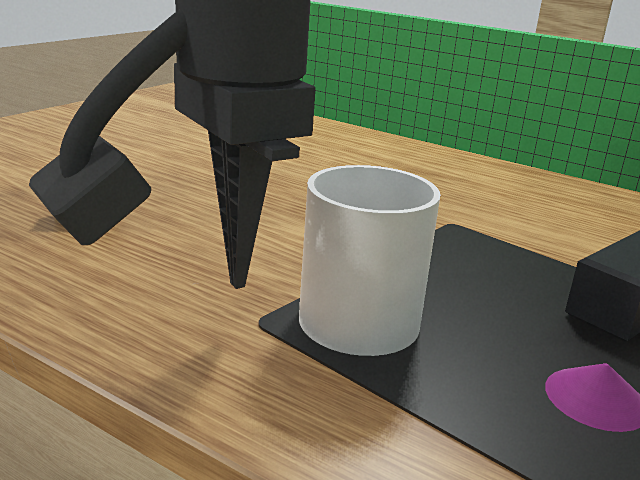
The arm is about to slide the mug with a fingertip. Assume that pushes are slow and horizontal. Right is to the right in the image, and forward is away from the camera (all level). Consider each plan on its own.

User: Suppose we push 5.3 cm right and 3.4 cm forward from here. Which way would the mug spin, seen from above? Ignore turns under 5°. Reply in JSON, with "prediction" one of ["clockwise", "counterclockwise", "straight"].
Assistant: {"prediction": "clockwise"}

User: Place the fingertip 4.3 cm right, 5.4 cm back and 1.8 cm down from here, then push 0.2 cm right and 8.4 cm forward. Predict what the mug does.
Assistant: It slides, and turns clockwise by about 45° (seen from above).

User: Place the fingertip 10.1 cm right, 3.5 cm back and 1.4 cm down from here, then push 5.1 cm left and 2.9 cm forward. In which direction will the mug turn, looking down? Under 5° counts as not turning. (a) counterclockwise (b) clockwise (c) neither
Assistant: b

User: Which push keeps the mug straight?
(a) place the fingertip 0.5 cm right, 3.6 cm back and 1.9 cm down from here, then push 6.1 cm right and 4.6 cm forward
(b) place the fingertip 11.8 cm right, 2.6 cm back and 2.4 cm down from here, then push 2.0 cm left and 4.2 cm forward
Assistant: (a)

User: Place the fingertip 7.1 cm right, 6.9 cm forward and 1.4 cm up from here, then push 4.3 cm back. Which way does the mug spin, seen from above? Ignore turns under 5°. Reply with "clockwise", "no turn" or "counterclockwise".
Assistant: counterclockwise

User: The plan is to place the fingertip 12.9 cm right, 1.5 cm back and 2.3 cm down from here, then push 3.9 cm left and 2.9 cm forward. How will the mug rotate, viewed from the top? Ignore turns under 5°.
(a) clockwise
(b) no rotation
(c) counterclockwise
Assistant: b

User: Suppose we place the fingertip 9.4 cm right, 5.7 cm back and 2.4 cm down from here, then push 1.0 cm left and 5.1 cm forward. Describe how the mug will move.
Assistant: It slides along with almost no turn.

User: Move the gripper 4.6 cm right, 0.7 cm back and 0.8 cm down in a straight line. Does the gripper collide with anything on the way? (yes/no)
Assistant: yes

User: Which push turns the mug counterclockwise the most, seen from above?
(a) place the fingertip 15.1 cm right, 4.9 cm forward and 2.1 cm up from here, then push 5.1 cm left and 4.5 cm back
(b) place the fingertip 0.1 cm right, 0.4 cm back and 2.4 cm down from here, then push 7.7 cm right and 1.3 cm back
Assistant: (b)

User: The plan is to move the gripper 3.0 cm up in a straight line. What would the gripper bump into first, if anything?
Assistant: Nothing

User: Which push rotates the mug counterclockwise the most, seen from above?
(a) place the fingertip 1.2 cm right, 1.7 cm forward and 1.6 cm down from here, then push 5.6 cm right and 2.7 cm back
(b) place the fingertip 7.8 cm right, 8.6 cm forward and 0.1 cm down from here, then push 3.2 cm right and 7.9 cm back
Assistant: (a)
